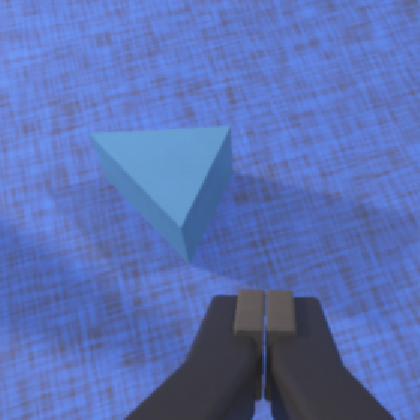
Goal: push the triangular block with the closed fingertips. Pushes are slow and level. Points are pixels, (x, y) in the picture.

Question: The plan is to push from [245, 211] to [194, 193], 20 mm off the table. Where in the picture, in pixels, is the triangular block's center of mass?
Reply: [171, 183]

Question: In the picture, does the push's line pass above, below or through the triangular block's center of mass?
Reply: Through it

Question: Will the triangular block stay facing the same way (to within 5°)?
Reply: Yes
